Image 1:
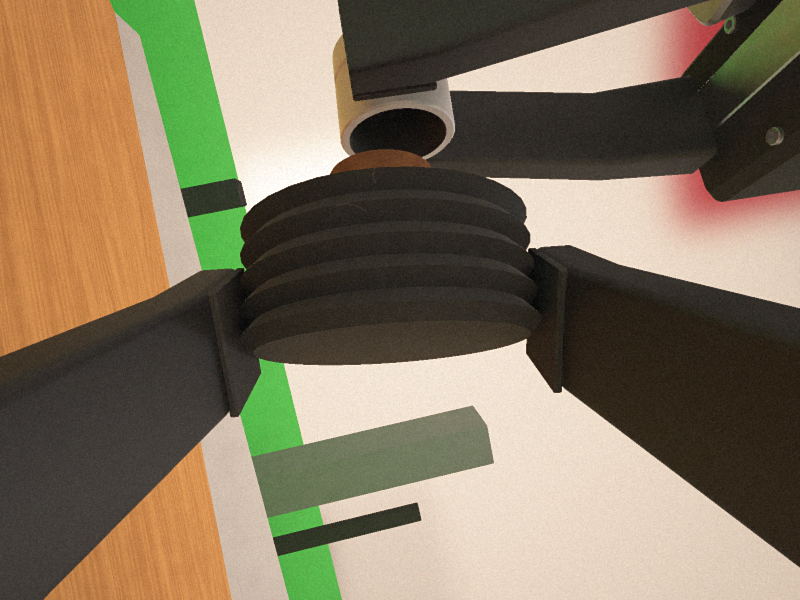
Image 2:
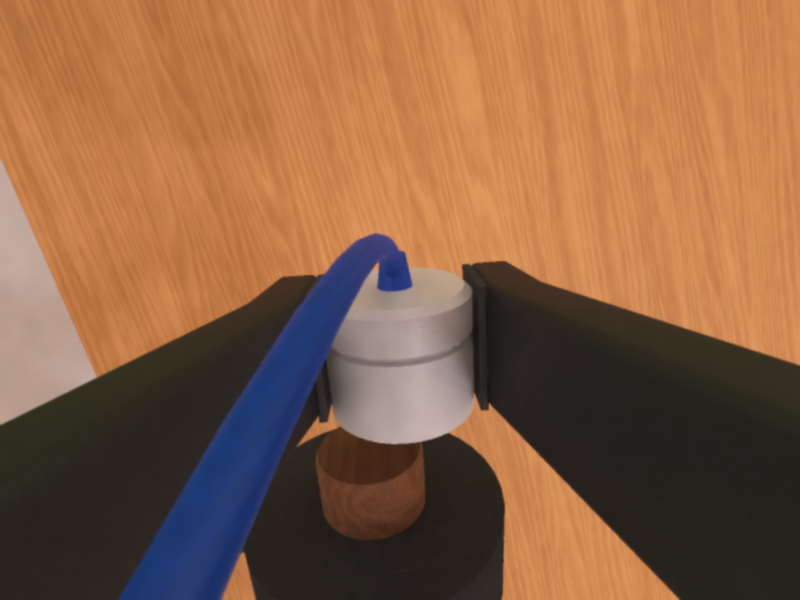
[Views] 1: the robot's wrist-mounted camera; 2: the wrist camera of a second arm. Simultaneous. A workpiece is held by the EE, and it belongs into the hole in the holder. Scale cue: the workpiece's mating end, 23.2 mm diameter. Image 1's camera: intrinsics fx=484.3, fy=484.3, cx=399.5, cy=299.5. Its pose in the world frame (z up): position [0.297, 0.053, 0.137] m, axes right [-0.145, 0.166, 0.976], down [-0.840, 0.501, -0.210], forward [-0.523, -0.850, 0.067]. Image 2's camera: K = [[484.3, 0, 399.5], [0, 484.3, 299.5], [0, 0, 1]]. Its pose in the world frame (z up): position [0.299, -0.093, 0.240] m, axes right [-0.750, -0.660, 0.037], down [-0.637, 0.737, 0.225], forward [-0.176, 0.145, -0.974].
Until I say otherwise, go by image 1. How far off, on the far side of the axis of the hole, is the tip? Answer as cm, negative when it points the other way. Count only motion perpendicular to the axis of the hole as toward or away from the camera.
-0.8
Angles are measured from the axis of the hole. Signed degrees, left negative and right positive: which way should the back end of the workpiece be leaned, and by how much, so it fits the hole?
+3°
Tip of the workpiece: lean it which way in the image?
Left
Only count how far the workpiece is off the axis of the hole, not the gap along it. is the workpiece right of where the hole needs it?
no
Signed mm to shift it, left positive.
-5 mm
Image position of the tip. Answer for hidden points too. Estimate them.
(381, 176)
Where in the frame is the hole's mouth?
(398, 138)
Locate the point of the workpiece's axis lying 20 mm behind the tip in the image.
(387, 264)
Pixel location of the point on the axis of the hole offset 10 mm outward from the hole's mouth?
(403, 176)
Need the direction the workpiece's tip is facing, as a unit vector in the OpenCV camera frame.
[-0.07, -0.97, 0.23]
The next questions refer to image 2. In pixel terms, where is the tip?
(368, 448)
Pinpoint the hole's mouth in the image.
(403, 402)
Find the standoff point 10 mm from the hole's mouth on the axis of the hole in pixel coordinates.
(406, 445)
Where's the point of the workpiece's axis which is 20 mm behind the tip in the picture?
(376, 518)
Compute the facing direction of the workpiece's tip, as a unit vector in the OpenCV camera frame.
[-0.06, -0.93, -0.37]
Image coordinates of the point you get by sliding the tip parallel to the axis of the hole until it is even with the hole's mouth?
(363, 391)
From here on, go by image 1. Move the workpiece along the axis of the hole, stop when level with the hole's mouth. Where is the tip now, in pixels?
(374, 120)
